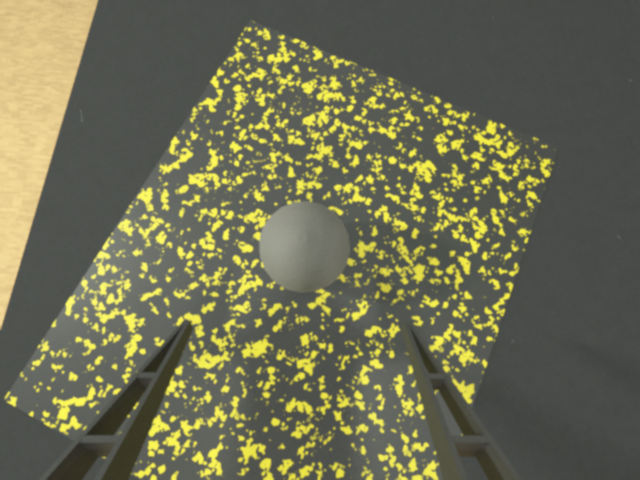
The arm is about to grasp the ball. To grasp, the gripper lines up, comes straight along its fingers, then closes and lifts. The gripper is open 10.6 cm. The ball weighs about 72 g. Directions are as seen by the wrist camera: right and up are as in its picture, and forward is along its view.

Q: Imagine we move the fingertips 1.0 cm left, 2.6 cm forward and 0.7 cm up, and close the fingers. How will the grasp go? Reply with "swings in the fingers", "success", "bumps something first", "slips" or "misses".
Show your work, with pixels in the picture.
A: Open fingertips: (197, 299) and (372, 300)
Their height above the table: 4.5 cm
Way in: clear.
Between the pads: nothing. They close 0.6 cm short of it.
Answer: misses
